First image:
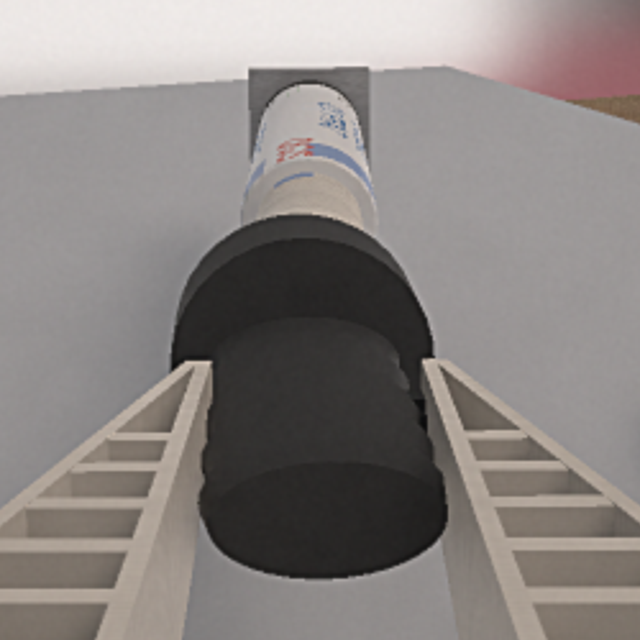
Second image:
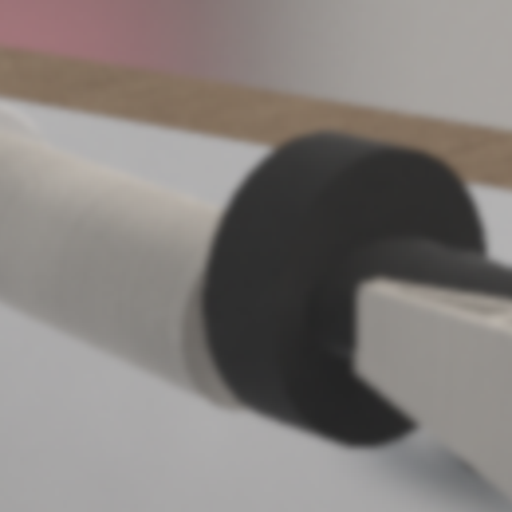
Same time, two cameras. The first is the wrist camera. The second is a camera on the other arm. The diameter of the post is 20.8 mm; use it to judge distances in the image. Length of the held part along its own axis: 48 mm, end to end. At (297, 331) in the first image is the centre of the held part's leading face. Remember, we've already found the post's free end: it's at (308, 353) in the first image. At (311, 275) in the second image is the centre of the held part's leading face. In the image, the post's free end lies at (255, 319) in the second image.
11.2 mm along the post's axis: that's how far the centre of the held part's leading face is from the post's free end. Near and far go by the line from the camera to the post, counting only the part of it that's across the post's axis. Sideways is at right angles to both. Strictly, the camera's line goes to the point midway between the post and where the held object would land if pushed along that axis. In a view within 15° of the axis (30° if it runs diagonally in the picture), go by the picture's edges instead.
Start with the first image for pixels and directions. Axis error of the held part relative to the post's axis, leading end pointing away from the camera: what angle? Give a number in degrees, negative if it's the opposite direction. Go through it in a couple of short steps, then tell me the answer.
If it were straight, the held part would be seen about 22° from end-on
It's seen about 20° from end-on
Its back end leans 22 - 20 = 2° nearer to the camera, so its leading end points further from the camera
Final answer: 2
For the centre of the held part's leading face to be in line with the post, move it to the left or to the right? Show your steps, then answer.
Leading end at (297, 331), post at (308, 353)
Gap along the axis ≈ 11.2 mm
Pushed straight on, it lands at (298, 301)
Its miss has a component of 11.0 px to the left
Scale that way ≈ 7.13 px/mm
Offset = 11.0 / 7.13 = 1.5 mm
Final answer: Right
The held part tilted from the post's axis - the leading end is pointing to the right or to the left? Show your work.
Leading end at (297, 331)
30 mm back along its center line: (313, 432)
If it were straight, that would be at (294, 441)
The difference has a component of 19.5 px to the right
At about 9.68 px/mm, that's 19.5 / 9.68 = 2.0 mm
Its back end leans asin(2.0 / 30) = 4° that way, so its leading end points to the left
Final answer: Left
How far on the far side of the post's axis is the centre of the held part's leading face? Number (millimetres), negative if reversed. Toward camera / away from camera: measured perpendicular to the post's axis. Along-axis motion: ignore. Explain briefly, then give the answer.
The first image: leading end at (297, 331), post at (308, 353)
The second image: leading end at (311, 275), post at (255, 319)
Let g be the gap along the axis, d the offset away from the first image's camera, and s the offset to the right in the first image
s ≈ -1.5 mm
In the first image it looks -2.8 mm out along the axis: 0.39 g + 0.92 d + 0.01 s = -2.8
In the second image it looks 3.9 mm out along the axis: 0.65 g + 0.29 d + 0.7 s = 3.9
Solving: g = 11.1 mm, d = -7.7 mm
Final answer: -7.7
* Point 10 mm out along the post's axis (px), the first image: (308, 383)
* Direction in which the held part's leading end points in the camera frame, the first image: [-0.04, -0.19, 0.98]
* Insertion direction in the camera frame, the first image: [0.03, -0.22, 0.97]
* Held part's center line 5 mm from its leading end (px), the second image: (342, 284)
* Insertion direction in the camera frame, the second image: [-0.62, -0.05, 0.79]
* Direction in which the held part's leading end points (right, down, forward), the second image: [-0.67, -0.02, 0.74]
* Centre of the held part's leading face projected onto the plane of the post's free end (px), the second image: (250, 252)
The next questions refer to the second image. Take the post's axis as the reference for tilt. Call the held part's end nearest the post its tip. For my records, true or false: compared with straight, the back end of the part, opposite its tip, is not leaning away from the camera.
False
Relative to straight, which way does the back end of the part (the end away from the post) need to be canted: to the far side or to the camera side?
Camera side
